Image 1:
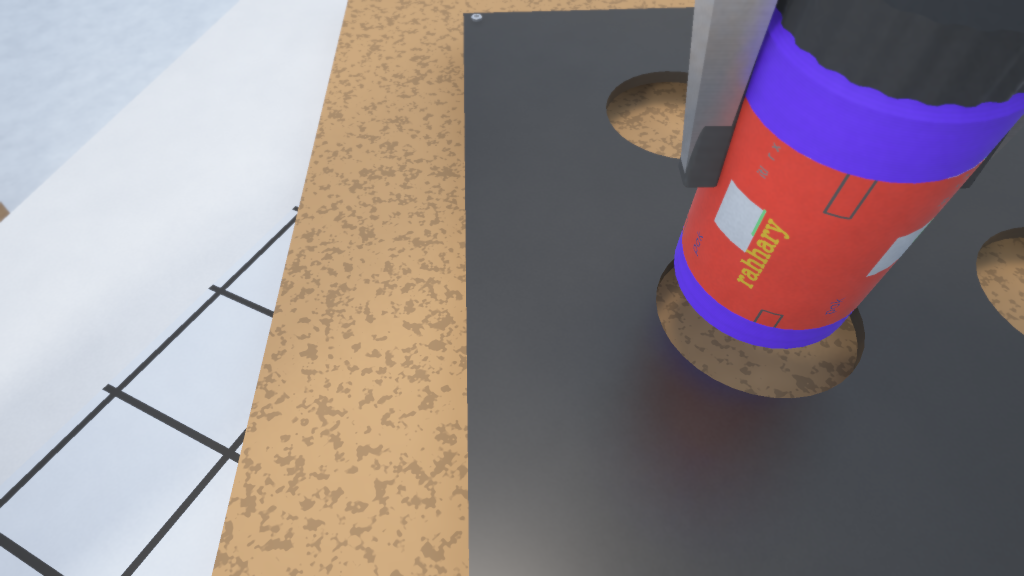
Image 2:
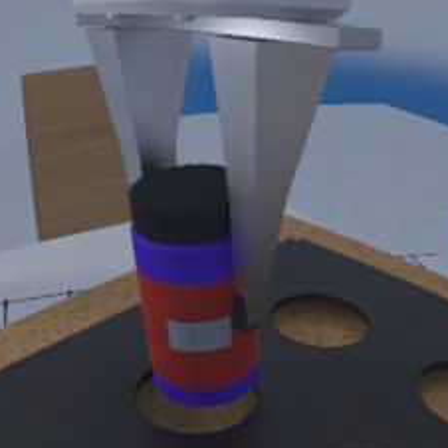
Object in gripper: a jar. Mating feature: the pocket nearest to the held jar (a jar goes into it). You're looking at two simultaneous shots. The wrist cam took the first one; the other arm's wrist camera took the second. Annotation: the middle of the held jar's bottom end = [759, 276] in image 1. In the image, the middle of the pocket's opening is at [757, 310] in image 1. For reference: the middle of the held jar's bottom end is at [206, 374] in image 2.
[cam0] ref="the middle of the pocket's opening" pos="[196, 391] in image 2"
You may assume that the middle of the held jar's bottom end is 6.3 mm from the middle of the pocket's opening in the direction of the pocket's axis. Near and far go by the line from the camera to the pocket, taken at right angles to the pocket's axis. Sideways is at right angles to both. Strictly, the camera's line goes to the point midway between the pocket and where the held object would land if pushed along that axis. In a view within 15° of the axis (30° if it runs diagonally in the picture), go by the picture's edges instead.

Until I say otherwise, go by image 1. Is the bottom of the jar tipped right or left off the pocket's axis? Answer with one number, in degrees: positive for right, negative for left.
-4

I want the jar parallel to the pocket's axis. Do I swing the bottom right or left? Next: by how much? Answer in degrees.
4° right

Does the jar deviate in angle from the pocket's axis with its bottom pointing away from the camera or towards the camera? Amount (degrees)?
5° away

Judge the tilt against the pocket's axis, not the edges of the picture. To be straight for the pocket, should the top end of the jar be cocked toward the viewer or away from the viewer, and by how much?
Away from the viewer, 5°

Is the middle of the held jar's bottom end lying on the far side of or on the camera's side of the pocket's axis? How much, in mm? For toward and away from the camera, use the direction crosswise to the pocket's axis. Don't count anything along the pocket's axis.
5.0 mm to the far side

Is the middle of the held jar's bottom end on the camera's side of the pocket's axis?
No
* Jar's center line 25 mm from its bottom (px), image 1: [796, 212]
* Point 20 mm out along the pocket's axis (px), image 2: [196, 352]
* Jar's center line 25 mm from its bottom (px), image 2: [202, 325]
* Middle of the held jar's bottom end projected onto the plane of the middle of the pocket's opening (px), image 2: [206, 386]
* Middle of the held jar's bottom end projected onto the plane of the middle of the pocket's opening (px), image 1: [752, 292]
